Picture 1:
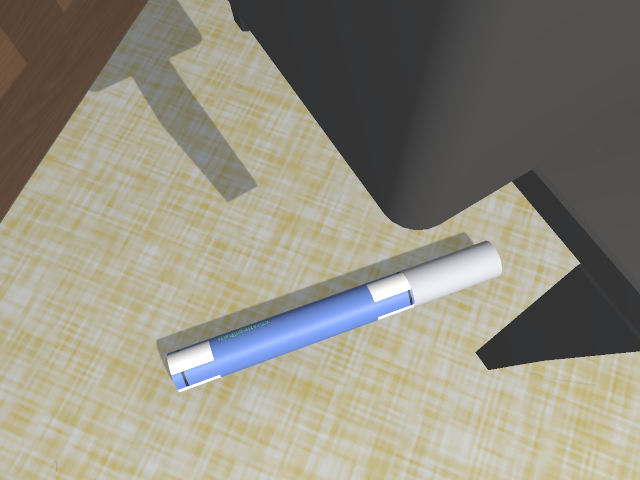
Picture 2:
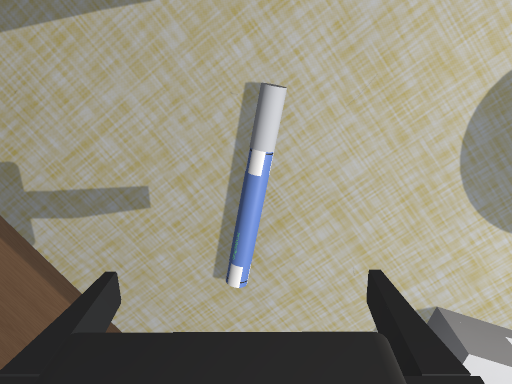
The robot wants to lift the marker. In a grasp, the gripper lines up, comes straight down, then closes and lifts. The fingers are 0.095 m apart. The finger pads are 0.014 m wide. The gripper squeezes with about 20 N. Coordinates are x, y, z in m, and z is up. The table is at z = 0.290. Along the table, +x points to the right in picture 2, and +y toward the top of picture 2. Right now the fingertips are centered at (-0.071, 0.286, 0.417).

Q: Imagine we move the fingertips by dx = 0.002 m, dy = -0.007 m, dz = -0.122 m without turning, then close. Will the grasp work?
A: Yes

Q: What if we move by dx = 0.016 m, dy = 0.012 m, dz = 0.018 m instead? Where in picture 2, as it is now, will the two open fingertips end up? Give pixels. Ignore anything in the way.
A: (144, 285) and (432, 283)

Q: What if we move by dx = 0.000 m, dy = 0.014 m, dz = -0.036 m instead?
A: (142, 217) and (351, 215)

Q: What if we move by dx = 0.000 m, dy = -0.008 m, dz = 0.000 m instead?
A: (121, 304) and (365, 303)

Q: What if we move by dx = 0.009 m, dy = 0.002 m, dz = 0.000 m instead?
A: (143, 282) and (392, 280)
